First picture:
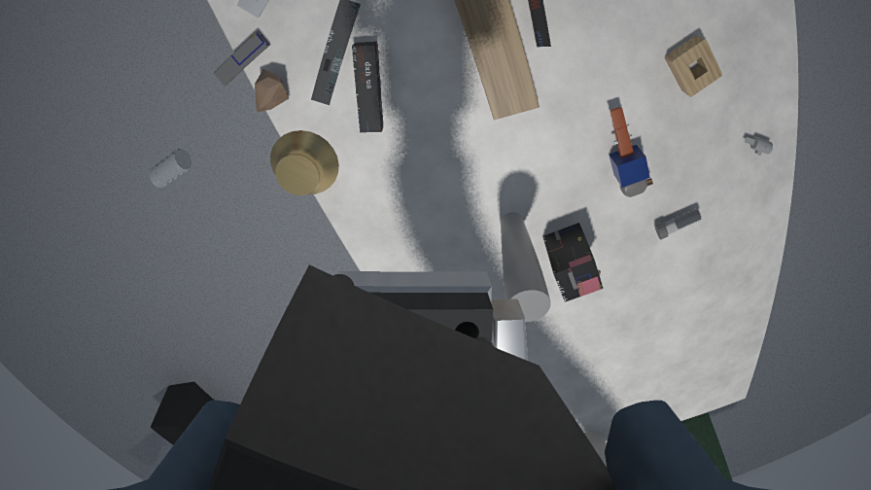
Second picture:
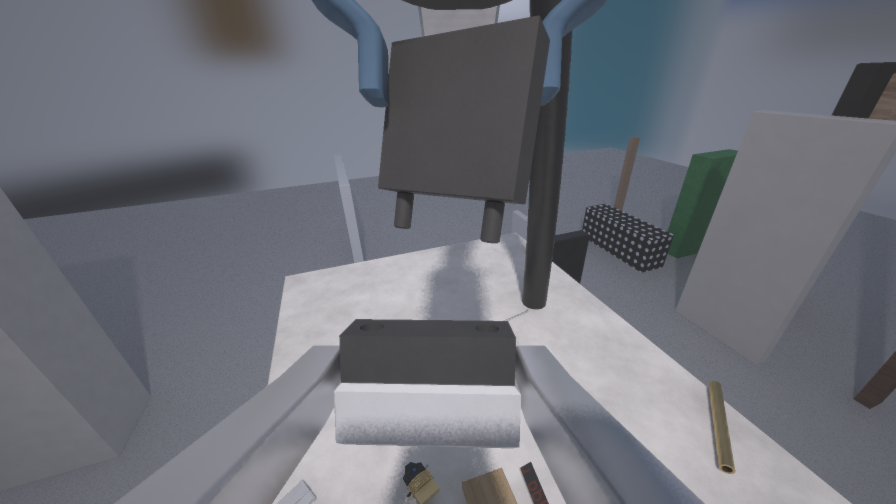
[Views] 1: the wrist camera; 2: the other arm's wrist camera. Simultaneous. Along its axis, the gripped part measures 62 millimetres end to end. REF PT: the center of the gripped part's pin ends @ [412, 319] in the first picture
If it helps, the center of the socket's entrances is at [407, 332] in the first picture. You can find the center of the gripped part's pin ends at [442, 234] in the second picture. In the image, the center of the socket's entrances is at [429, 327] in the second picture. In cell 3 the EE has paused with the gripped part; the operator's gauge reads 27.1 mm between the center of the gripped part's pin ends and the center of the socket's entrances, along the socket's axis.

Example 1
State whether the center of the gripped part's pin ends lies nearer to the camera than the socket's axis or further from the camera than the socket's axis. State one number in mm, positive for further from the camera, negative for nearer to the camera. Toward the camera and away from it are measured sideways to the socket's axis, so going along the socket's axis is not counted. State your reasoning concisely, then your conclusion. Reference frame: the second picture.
The second picture: tip at [442, 234], socket at [429, 327]
The first picture: tip at [412, 319], socket at [407, 332]
Let g be the gap along the axis, d the offset away from the second picture's camera, and s the offset to the right in the second picture
s ≈ 4.3 mm
In the second picture it looks 30.8 mm out along the axis: 0.94 g + 0.33 d - 0.01 s = 30.8
In the first picture it looks -3.2 mm out along the axis: 0.43 g - 0.88 d - 0.19 s = -3.2
Solving: g = 27.2 mm, d = 16.0 mm
Final answer: 16.0
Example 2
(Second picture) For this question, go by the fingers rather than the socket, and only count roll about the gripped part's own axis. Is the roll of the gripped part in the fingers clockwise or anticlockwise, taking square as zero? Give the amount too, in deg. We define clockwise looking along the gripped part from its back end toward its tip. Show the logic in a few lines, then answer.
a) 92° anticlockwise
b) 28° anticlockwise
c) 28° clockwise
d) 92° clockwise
Across its tip, its midline runs from [395, 227] to [498, 243]
Square in the fingers, that would run from [383, 227] to [501, 242]
So it's rolled about 28° clockwise
Final answer: c
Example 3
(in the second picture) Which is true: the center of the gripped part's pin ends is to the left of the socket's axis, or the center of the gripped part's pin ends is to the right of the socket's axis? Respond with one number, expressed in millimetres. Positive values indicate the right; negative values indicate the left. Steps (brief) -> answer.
Tip at [442, 234], socket at [429, 327]
Gap along the axis ≈ 27.1 mm
Pushed straight in, it lands at [442, 312]
Its miss has a component of 13.2 px to the right
Scale that way ≈ 3.07 px/mm
Offset = 13.2 / 3.07 = 4.3 mm
Final answer: 4.3
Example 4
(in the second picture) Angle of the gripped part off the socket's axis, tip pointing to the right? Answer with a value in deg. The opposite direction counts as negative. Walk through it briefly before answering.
Tip at [442, 234]
50 mm back along its center line: [461, 81]
If it were straight, that would be at [442, 80]
The difference has a component of 18.3 px to the right
At about 3.09 px/mm, that's 18.3 / 3.09 = 5.9 mm
Its back end leans asin(5.9 / 50) = 7° that way, so its tip points to the left
Final answer: -7
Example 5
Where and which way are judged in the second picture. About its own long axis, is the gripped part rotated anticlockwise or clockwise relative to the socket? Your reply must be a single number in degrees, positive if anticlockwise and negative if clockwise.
-28
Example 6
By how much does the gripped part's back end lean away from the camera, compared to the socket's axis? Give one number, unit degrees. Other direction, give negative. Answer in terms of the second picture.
-1
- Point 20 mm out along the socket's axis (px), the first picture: [402, 366]
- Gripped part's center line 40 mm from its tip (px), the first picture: [433, 432]
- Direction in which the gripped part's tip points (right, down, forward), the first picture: [-0.12, -0.25, 0.96]
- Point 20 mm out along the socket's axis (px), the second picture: [429, 261]
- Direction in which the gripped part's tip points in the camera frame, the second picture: [-0.12, 0.99, 0.12]
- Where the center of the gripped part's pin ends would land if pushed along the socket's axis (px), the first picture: [417, 280]
